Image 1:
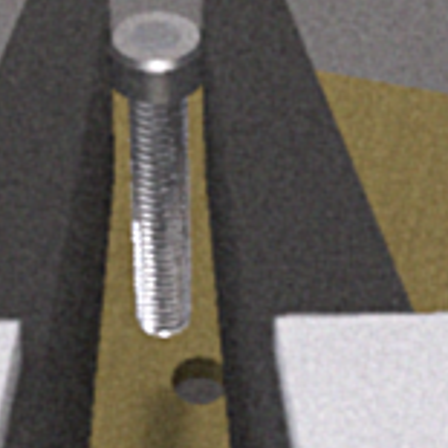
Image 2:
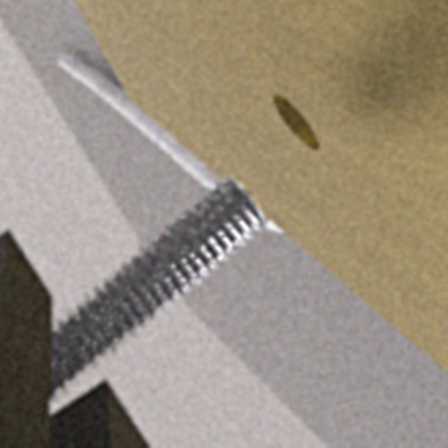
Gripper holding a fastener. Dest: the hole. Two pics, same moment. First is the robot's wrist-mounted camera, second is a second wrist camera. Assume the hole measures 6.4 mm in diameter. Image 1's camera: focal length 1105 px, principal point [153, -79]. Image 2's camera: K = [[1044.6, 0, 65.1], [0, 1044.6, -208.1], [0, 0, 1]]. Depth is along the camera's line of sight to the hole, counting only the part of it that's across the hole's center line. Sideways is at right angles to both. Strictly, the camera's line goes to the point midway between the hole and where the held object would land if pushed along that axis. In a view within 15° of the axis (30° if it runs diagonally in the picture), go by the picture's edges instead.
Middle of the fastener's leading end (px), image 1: [164, 315]
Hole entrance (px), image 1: [199, 379]
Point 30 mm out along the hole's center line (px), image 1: [197, 169]
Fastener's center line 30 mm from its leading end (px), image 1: [157, 94]
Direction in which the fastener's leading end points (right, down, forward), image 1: [0.03, 0.88, 0.48]
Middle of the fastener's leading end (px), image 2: [248, 198]
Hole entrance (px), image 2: [295, 121]
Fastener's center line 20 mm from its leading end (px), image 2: [82, 338]
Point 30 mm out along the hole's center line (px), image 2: [42, 331]
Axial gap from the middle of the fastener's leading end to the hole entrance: 7 mm
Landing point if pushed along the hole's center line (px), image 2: [305, 150]
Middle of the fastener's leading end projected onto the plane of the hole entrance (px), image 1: [165, 363]
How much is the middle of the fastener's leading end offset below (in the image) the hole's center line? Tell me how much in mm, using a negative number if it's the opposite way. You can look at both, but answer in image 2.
3
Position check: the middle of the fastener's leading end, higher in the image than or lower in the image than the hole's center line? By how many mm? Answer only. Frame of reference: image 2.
Lower, 3 mm
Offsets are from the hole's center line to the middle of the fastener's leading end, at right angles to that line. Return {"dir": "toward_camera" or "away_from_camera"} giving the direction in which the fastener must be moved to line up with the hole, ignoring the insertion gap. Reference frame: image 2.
{"dir": "toward_camera"}
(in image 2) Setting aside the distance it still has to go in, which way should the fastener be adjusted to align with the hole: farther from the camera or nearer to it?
Nearer
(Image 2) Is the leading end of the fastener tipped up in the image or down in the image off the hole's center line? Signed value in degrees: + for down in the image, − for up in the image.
0
